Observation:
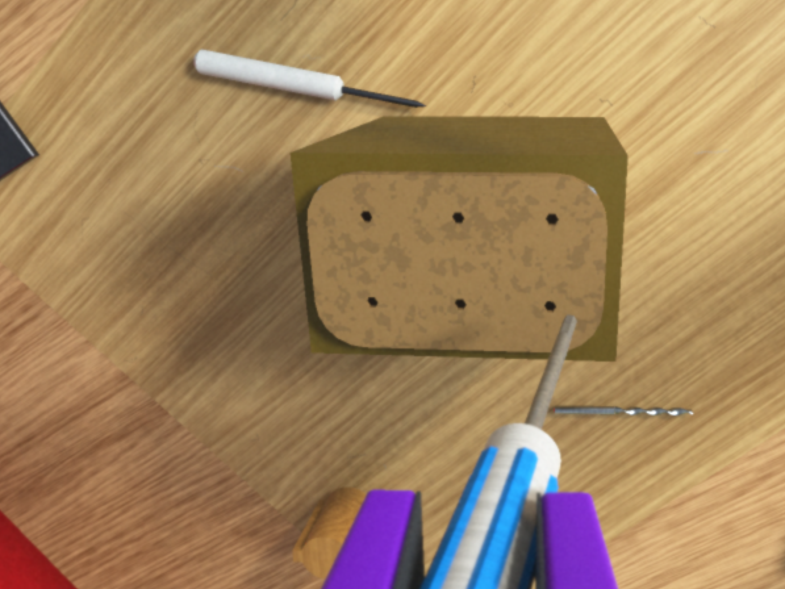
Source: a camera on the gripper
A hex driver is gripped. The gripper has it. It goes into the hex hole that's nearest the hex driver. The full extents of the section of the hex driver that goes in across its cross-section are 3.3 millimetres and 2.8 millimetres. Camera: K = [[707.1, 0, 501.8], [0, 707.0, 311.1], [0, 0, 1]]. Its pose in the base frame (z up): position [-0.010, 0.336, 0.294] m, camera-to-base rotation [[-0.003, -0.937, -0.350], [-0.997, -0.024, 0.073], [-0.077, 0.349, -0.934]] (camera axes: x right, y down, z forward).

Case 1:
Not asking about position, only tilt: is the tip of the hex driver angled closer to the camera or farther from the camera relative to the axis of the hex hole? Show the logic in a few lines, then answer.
If it were straight, the hex driver would be seen about 21° from end-on
It's seen about 26° from end-on
Its rear end leans 26 - 21 = 5° farther from the camera, so its tip points closer to the camera
So: Closer
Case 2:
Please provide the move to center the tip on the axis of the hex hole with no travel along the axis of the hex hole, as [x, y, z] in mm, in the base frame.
[-5.2, 5.1, 0.0]
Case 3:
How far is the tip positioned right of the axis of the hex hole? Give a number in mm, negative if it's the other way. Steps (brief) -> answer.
Tip at (570, 320), hex hole at (550, 306)
Gap along the axis ≈ 23.2 mm
Pushed straight in, it lands at (569, 289)
Its miss has a component of 19.1 px right
Scale that way ≈ 3.7 px/mm
Offset = 19.1 / 3.7 = 5.2 mm
So: 5.2
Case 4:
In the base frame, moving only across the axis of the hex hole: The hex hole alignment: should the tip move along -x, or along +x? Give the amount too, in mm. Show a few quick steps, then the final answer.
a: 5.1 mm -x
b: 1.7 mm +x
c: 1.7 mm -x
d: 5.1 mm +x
Move right ≈ -5.2 mm, along [0.02, -1.00, 0.00]
Move farther from the camera ≈ 5.0 mm, along [-1.00, -0.02, 0.00]
x: -5.2 × 0.02 + 5.0 × -1.0 = -5.1 mm
So: a
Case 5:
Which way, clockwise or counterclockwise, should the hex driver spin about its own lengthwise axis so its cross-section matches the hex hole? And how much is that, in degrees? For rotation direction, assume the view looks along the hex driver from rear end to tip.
0 deg
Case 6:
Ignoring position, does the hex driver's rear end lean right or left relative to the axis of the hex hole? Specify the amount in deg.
Left, 9 deg
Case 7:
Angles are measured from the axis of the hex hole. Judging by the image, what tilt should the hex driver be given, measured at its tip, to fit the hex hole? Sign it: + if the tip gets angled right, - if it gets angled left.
-9°
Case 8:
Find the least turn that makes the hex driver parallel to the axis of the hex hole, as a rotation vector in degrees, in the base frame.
[9, 4, 0]
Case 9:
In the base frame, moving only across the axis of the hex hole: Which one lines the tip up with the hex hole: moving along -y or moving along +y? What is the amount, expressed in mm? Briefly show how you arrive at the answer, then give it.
Move right ≈ -5.2 mm, along [0.02, -1.00, 0.00]
Move farther from the camera ≈ 5.0 mm, along [-1.00, -0.02, 0.00]
y: -5.2 × -1.0 + 5.0 × -0.02 = 5.1 mm
So: +y, 5.1 mm
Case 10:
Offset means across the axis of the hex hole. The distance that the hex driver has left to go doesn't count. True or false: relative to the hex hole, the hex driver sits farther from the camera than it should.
False
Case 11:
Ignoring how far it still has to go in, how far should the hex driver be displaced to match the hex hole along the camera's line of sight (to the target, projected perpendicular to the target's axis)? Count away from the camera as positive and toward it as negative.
+5.0 mm
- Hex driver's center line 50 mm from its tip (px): (528, 438)
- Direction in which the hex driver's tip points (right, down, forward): [0.23, -0.41, 0.88]
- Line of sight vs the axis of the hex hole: 20 deg
